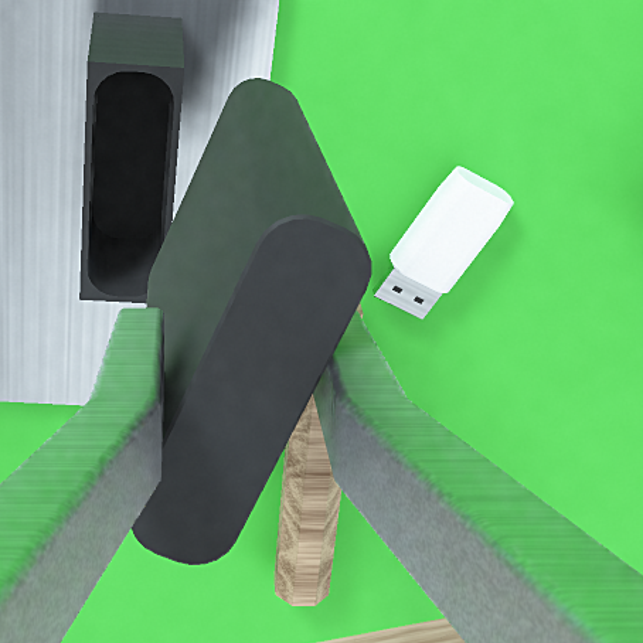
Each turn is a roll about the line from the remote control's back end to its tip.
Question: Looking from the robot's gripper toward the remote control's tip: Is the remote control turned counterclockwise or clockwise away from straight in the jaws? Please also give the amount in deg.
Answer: clockwise, 23°

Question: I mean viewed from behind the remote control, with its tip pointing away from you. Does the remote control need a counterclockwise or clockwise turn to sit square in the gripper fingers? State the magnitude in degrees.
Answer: counterclockwise, 23°

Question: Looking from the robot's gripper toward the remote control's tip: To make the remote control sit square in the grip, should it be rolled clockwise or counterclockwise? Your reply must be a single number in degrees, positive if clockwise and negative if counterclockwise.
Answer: -23
